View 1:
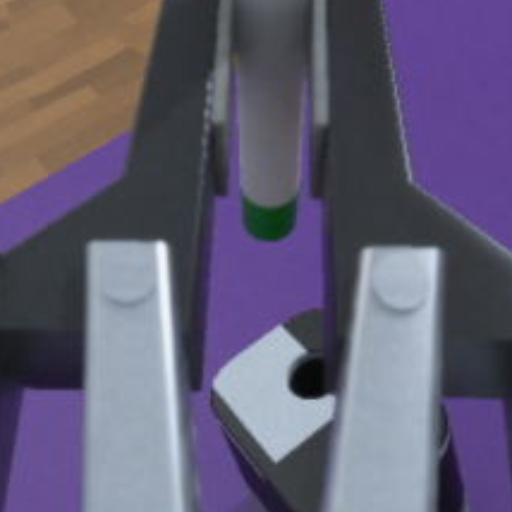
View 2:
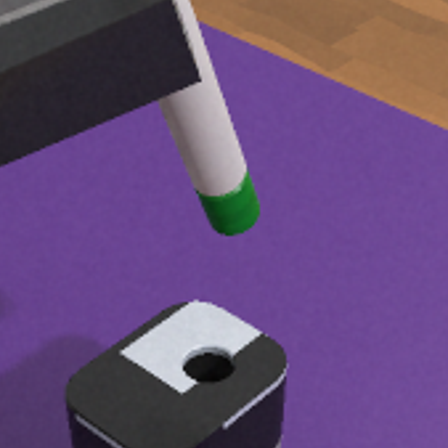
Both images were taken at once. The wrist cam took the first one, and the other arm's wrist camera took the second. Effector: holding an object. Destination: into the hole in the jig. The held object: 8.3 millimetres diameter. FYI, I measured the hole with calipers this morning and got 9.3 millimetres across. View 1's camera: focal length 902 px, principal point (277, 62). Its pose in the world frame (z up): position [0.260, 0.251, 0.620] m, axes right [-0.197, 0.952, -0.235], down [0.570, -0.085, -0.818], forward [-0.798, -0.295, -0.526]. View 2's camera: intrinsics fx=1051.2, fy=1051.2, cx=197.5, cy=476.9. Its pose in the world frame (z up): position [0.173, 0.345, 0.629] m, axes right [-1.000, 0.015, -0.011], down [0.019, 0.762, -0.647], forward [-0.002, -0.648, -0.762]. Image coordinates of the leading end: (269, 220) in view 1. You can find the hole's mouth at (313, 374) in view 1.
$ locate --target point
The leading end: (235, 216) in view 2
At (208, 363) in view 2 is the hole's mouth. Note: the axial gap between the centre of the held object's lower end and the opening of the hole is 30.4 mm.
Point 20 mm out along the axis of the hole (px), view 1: (285, 290)
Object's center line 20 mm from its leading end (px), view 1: (270, 145)
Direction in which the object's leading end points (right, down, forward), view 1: [-0.02, 0.63, 0.77]
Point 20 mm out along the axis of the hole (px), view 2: (208, 273)
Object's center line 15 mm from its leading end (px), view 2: (212, 155)
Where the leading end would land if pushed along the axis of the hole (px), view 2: (232, 359)
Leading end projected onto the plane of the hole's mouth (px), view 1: (312, 351)
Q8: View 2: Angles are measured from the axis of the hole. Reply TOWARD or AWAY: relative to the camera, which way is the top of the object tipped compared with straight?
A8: TOWARD
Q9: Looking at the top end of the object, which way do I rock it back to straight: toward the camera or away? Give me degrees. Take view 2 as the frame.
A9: Away from the camera, 18°
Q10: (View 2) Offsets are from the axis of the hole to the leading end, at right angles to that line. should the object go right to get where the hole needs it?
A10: no
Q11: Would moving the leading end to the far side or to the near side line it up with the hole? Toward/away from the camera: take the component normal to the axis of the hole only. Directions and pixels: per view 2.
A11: Near side
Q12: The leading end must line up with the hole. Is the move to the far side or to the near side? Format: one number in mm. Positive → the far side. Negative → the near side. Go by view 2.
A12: -1
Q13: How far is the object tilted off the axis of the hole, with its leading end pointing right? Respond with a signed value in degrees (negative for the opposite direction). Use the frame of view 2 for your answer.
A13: 14
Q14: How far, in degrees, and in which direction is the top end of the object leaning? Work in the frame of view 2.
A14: 14° to the left
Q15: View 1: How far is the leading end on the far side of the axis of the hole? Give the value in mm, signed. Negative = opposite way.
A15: 4
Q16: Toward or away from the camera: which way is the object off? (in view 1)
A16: Away from the camera
